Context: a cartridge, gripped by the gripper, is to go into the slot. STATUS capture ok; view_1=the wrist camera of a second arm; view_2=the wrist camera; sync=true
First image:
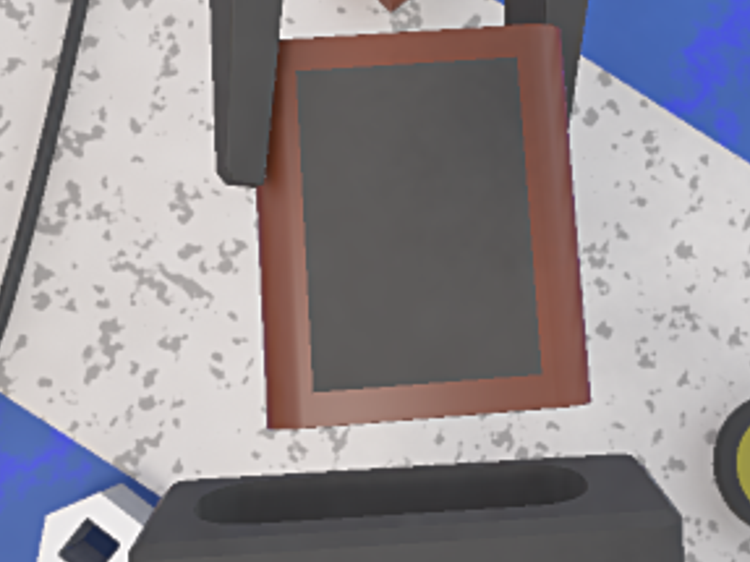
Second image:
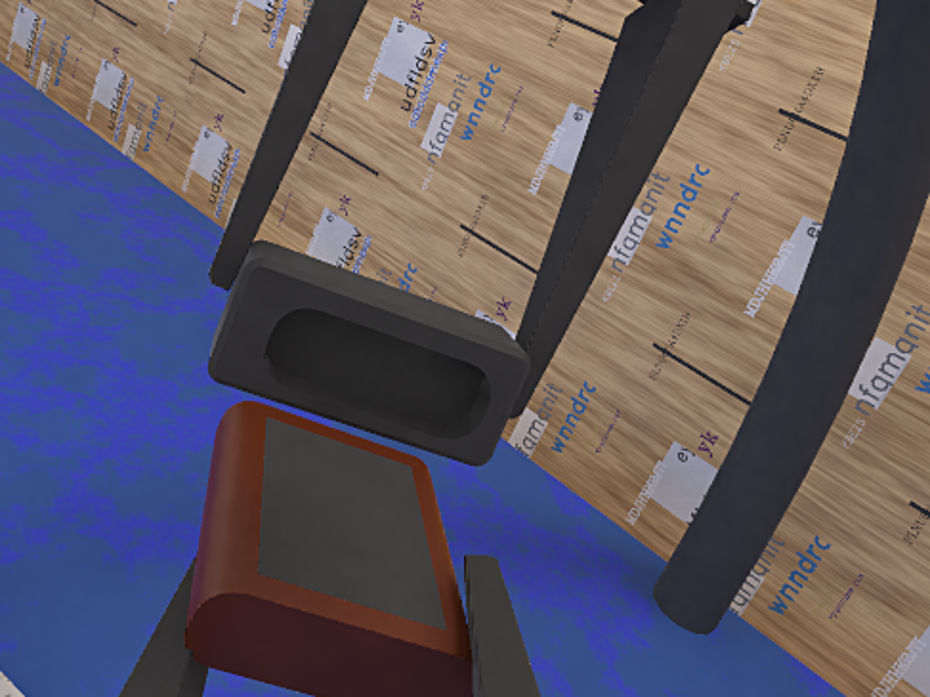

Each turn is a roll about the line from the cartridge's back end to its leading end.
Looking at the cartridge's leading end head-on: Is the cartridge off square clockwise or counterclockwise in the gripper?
Counterclockwise
